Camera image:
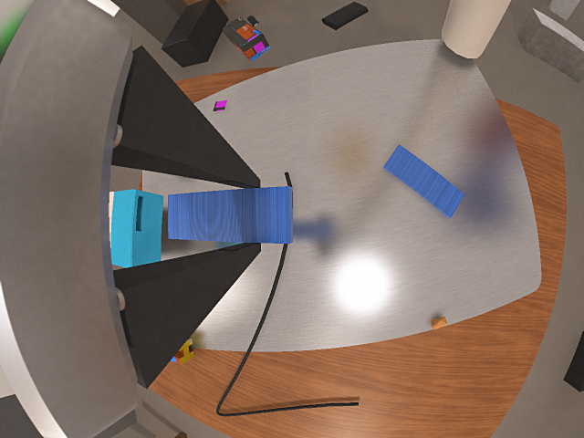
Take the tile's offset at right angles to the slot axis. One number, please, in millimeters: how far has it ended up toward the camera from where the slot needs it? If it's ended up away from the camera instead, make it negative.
+13.5 mm
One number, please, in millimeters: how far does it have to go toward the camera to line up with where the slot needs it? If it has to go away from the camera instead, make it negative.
-13.5 mm
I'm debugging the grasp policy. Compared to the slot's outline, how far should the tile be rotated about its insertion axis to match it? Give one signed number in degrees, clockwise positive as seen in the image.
6°
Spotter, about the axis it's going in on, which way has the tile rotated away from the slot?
Counterclockwise
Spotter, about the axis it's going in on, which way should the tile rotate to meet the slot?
Clockwise
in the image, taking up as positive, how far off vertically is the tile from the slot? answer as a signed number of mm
-3.1 mm
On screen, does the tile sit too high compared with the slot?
No
